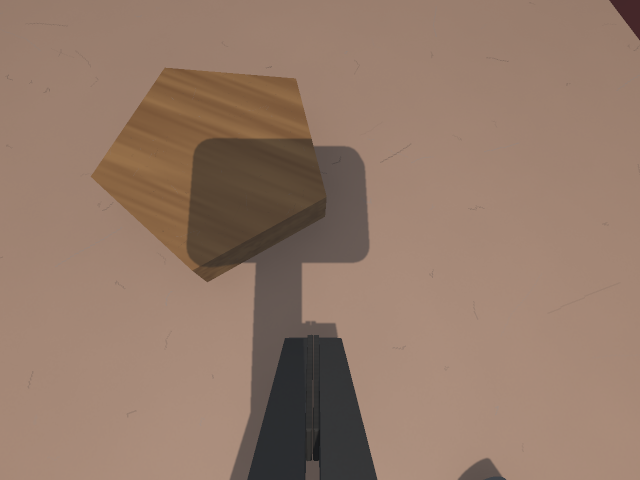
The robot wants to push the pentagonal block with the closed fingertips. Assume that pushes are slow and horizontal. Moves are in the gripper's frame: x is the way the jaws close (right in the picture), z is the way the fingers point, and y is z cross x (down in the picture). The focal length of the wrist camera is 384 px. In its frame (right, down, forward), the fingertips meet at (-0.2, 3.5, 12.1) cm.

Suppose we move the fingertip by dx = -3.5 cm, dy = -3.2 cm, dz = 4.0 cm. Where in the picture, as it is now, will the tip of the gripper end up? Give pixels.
(215, 198)

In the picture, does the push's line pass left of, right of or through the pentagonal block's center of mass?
Left of it

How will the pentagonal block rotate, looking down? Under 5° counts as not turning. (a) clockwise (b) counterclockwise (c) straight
a
